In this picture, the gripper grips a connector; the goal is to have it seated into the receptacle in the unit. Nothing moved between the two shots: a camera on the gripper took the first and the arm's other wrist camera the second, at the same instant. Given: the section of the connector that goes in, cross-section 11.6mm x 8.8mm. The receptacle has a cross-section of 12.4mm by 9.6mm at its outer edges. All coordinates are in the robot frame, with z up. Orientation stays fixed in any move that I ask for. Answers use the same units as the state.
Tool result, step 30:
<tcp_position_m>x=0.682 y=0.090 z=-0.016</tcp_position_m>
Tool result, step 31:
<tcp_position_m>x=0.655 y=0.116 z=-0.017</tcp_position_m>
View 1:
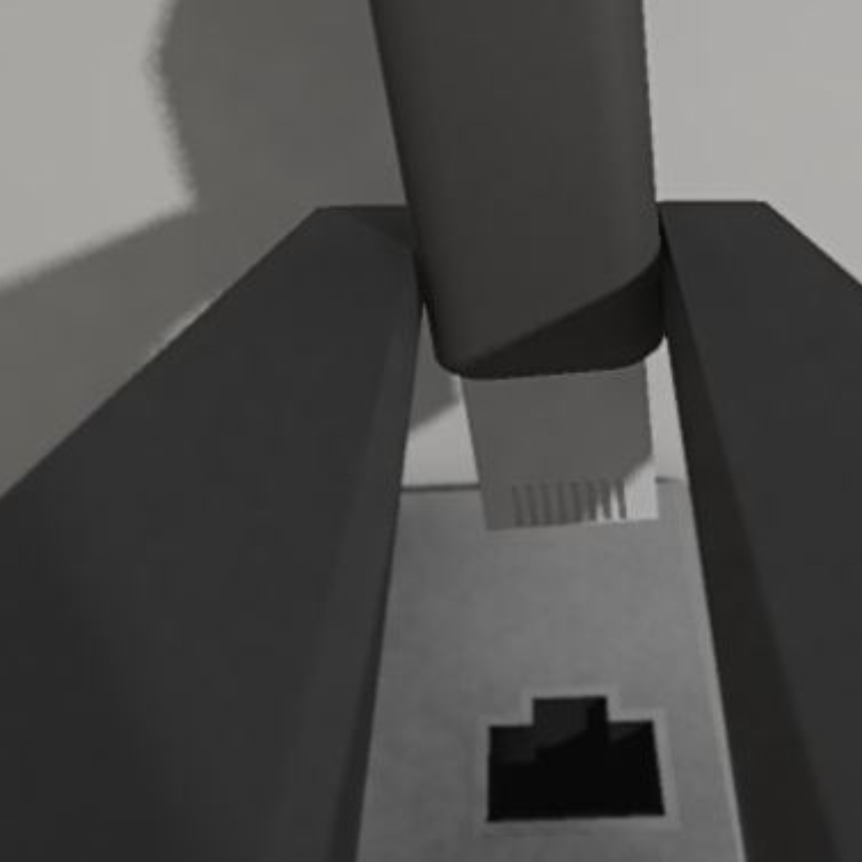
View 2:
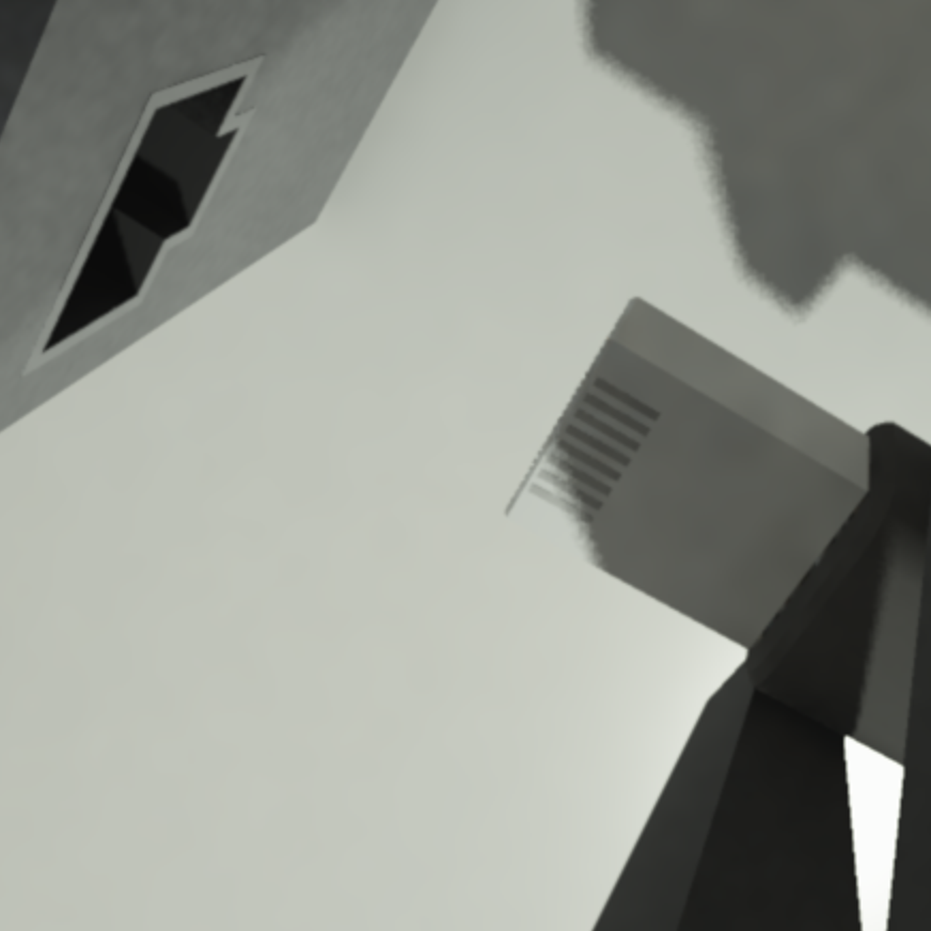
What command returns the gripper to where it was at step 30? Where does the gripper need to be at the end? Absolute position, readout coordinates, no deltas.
x=0.682 y=0.090 z=-0.016
